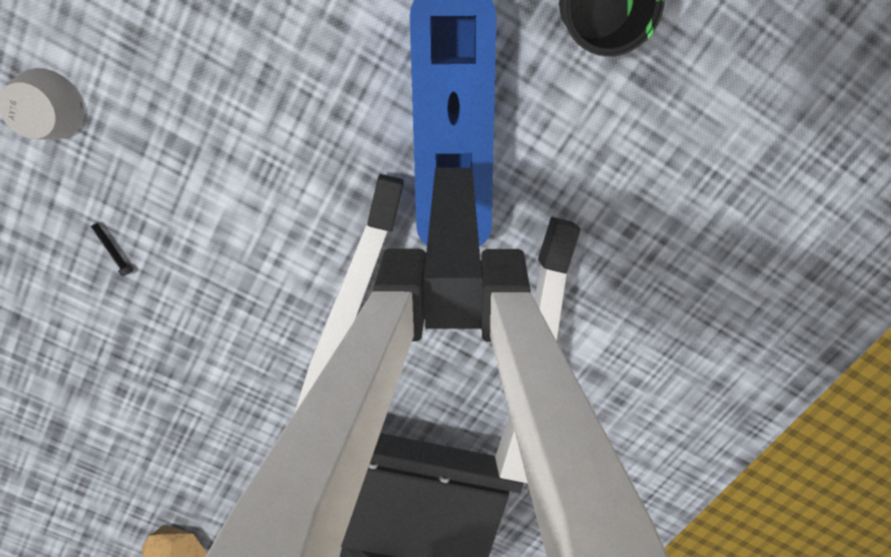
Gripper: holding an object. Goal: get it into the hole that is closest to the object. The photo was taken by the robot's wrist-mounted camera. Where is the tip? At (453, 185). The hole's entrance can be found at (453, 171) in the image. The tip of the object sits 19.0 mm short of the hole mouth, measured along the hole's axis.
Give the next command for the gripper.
It's lined up and straight, so guide it straight in.
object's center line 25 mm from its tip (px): (453, 208)
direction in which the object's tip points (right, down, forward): [0.01, -0.43, 0.90]
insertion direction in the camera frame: [0.01, -0.43, 0.90]
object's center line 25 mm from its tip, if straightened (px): (453, 208)
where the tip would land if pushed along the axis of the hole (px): (453, 171)
